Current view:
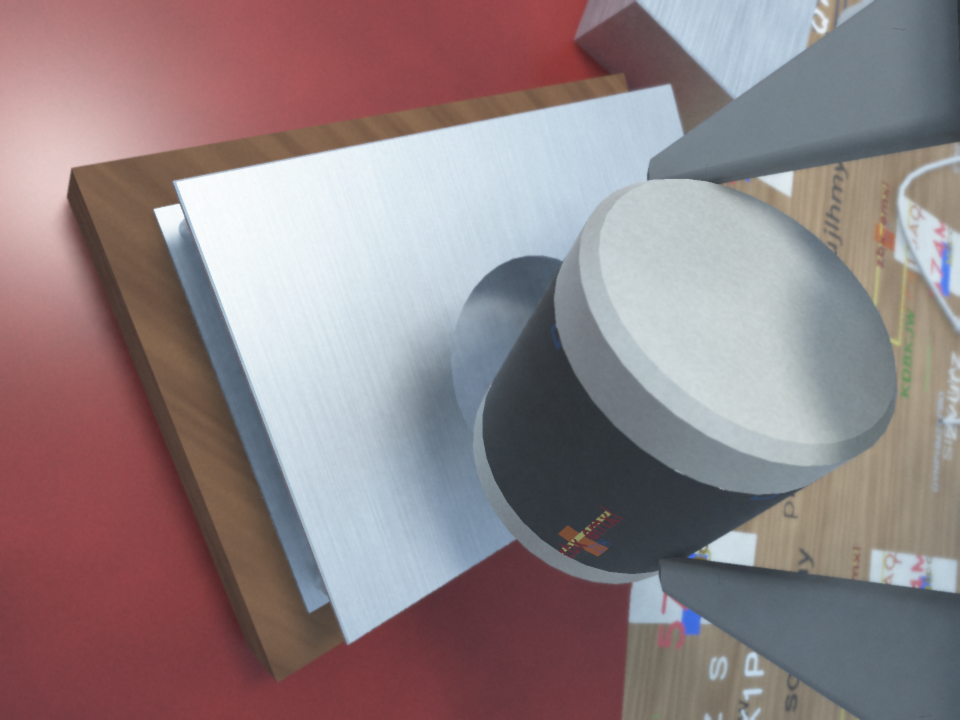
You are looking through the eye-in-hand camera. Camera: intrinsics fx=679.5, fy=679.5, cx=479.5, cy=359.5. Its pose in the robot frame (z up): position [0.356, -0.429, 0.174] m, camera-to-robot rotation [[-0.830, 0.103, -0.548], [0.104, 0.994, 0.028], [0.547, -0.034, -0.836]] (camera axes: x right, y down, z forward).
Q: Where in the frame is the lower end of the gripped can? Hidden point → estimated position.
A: (588, 462)

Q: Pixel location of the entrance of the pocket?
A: (544, 363)

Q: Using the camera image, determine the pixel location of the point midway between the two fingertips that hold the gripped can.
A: (657, 373)

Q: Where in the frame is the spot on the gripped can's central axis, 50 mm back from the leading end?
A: (730, 315)

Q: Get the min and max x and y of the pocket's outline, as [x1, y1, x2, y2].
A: [451, 256, 622, 472]

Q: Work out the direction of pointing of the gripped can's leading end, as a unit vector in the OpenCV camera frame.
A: [-0.29, 0.54, 0.79]

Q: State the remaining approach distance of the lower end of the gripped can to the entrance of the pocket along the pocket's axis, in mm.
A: 21.5 mm

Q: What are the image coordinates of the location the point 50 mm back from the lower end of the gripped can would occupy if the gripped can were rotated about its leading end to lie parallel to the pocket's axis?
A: (828, 494)

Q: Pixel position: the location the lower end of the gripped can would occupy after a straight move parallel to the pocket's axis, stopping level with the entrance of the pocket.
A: (524, 453)

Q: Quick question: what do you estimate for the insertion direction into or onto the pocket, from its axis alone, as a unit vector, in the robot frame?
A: [0.00, 0.00, -1.00]

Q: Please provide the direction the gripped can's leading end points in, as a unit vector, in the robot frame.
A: [-0.14, 0.53, -0.84]

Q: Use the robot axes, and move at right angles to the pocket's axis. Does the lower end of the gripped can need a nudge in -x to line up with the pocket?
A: Yes

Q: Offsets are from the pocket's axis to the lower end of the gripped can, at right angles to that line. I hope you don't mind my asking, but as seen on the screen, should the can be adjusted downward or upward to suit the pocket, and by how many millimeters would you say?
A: Upward, 21.1 mm

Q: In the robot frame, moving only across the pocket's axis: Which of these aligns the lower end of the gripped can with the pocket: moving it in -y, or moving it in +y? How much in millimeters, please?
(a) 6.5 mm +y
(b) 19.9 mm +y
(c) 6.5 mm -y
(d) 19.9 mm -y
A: d

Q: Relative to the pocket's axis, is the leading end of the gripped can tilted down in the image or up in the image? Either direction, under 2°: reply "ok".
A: Down

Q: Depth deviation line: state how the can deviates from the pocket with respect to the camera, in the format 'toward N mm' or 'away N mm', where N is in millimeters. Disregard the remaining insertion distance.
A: toward 5.0 mm

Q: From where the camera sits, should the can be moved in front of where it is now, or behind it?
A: behind

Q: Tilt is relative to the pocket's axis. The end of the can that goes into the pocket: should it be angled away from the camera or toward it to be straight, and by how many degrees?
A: Toward the camera, 15°

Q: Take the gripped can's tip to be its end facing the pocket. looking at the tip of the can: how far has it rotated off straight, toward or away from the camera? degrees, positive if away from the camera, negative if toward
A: +15°

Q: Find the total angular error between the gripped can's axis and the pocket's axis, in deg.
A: 33°
